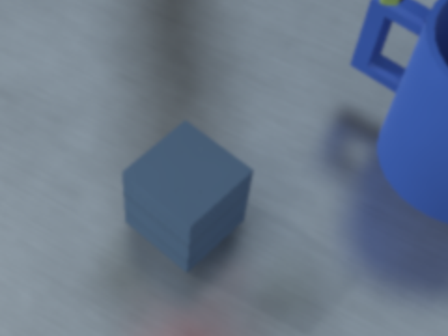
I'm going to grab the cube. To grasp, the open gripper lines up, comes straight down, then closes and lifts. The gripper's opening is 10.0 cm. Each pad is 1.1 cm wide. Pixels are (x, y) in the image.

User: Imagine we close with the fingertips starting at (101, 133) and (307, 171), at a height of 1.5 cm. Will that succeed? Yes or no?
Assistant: No
